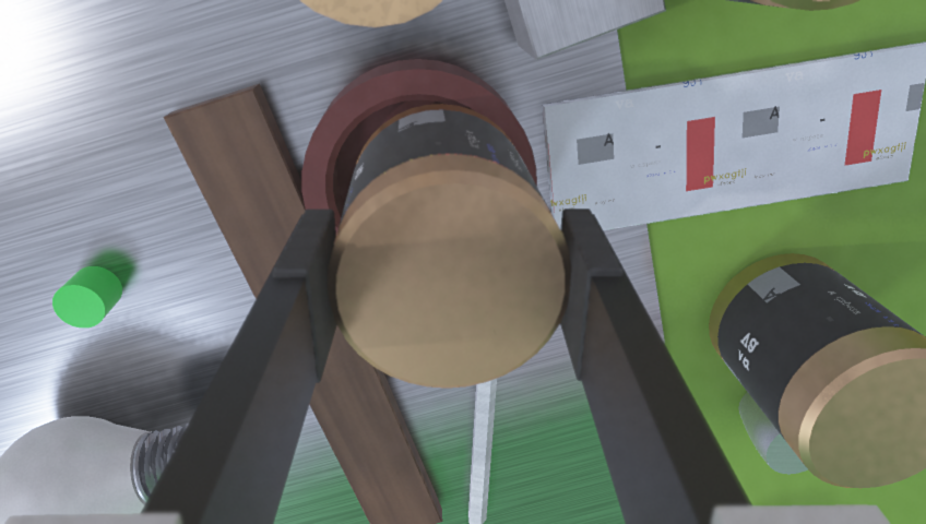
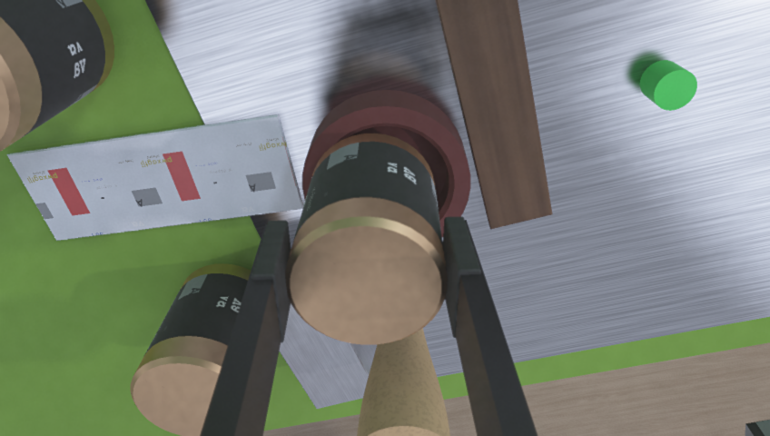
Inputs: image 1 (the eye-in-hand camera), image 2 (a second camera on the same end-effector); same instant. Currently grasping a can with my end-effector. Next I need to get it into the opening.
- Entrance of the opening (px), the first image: (421, 190)
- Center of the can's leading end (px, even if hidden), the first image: (439, 188)
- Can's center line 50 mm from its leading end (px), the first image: (447, 259)
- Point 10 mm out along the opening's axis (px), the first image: (421, 201)
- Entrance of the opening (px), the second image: (386, 187)
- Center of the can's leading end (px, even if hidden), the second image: (373, 188)
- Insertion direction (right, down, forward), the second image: [0.01, -0.52, 0.85]
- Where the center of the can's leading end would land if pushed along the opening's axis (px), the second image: (373, 188)
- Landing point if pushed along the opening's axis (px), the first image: (439, 188)
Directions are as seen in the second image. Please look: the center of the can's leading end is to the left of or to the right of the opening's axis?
Left
